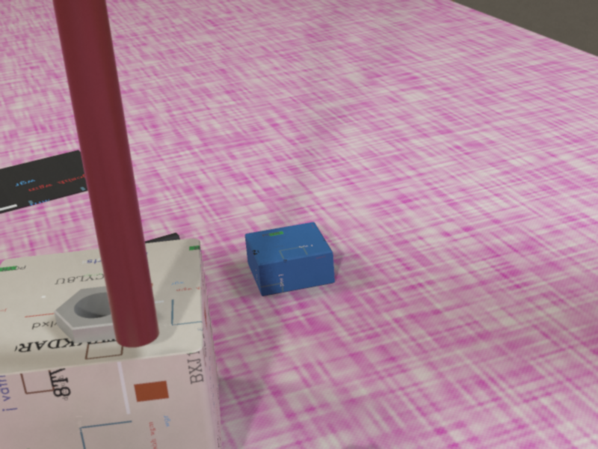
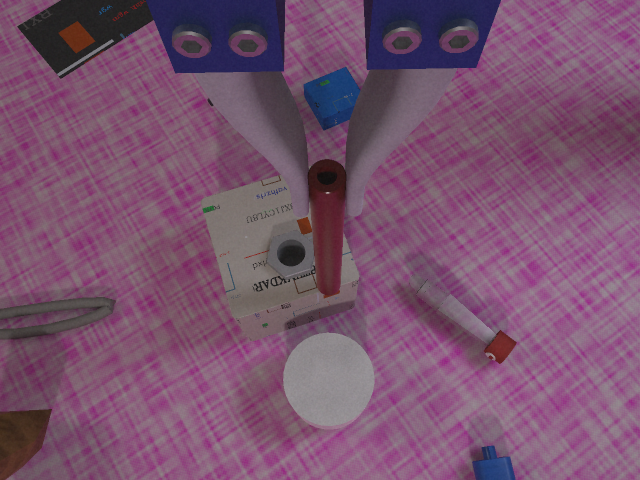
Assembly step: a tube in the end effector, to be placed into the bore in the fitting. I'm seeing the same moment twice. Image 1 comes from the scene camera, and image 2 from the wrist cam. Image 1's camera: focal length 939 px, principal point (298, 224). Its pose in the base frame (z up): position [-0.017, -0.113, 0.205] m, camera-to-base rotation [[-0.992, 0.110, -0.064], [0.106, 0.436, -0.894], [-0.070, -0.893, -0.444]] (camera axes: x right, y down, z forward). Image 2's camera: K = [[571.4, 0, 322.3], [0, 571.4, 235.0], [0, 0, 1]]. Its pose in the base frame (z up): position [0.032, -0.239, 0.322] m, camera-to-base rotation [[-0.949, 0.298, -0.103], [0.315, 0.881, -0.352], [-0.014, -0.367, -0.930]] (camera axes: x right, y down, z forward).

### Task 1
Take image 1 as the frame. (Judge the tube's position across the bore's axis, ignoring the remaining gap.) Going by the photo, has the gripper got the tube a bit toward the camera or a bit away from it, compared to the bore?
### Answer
A bit toward the camera, 20.8 mm.
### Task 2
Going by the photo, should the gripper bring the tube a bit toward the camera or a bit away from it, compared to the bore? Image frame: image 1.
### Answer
A bit away from the camera, 20.8 mm.
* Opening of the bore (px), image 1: (98, 305)
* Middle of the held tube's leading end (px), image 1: (137, 335)
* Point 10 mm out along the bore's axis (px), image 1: (92, 271)
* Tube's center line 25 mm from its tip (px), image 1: (121, 242)
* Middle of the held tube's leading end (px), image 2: (328, 283)
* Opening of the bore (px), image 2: (291, 252)
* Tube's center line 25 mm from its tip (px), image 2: (328, 265)
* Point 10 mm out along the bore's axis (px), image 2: (289, 244)
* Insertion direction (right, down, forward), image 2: [0.01, 0.37, 0.93]
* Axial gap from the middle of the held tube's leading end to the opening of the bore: 1.6 mm
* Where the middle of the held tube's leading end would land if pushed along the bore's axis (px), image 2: (328, 284)
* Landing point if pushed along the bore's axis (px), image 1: (138, 341)
